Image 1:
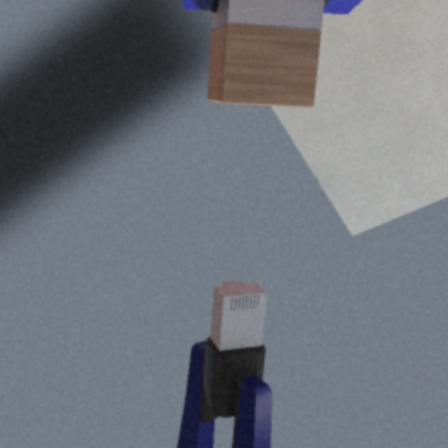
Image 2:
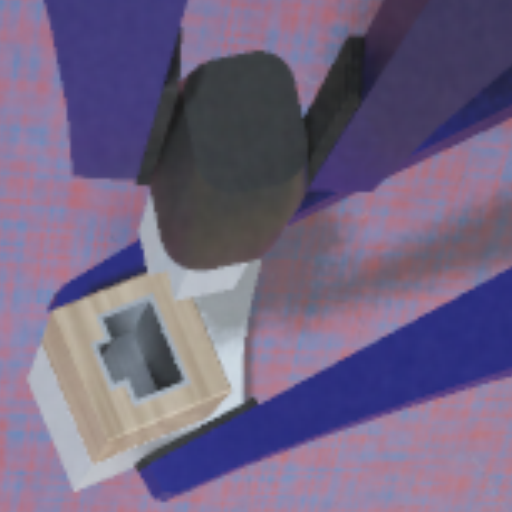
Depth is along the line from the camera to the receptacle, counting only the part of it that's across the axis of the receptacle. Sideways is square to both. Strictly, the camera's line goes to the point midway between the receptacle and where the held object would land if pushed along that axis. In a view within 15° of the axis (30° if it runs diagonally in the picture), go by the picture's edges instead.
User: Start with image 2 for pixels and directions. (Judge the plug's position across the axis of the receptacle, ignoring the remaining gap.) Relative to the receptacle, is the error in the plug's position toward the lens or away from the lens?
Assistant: Toward the lens

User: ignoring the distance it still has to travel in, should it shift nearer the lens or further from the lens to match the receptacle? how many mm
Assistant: further from the lens, 2.4 mm

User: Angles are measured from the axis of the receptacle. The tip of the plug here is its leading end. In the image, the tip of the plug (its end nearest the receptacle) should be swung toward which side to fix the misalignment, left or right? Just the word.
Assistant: left

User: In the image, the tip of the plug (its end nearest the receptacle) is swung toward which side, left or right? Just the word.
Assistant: right

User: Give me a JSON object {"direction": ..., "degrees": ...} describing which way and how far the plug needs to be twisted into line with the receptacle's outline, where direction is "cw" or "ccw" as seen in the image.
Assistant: {"direction": "ccw", "degrees": 11}

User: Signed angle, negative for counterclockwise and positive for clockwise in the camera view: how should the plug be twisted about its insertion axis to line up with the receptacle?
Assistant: -11°

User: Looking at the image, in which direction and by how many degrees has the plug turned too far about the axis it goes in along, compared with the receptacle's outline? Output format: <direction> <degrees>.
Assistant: clockwise 11

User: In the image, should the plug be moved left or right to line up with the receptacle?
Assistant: Right

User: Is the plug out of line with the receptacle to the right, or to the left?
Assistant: left

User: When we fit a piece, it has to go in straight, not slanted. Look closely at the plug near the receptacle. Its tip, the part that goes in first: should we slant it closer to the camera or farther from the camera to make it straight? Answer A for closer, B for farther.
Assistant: A
